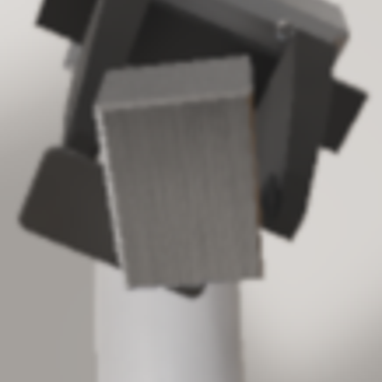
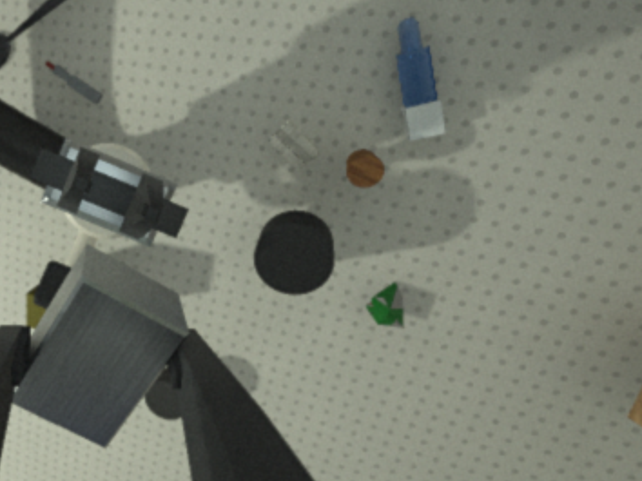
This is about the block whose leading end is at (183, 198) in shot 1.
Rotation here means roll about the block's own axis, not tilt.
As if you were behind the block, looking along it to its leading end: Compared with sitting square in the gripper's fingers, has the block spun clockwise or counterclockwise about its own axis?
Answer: clockwise
